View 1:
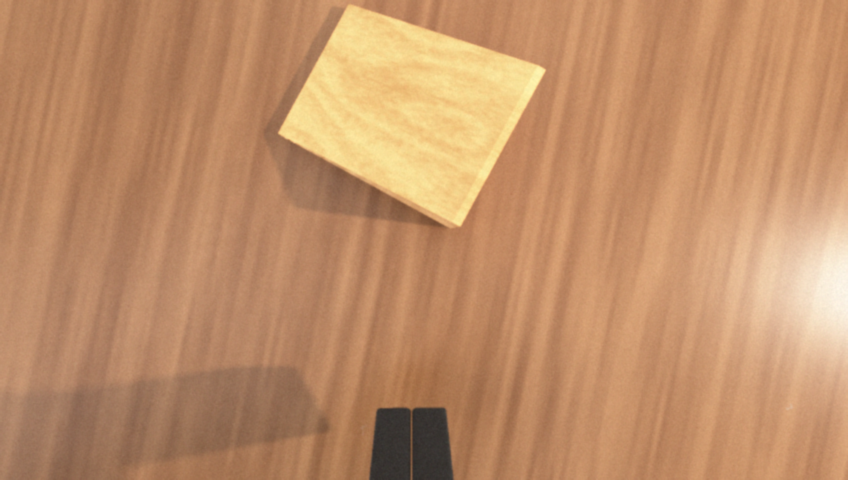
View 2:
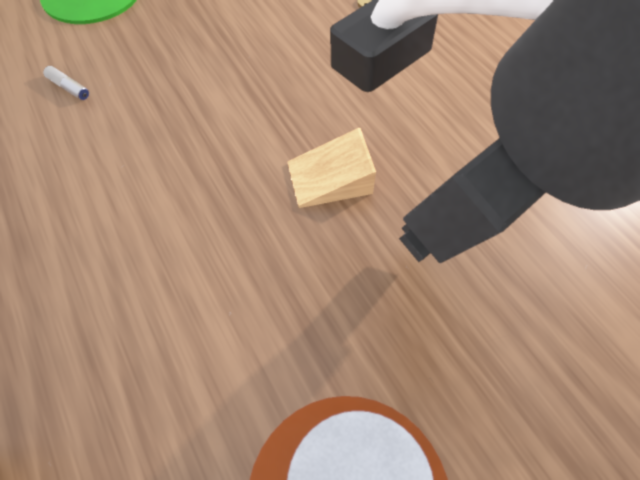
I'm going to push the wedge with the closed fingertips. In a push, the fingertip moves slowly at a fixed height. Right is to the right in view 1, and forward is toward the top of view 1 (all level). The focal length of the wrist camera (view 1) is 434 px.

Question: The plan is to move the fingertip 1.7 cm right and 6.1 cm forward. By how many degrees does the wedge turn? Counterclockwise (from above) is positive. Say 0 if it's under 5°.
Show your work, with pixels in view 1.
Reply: The push goes from (411, 437) to (482, 179).
In view 1, it goes mostly up.
The center of mass is at (423, 123). Projected to the push's height, it's at (425, 110).
The push's line passes right of the center of mass.
Pushing up, right of the center of mass, turns it counterclockwise.
Answer: 21
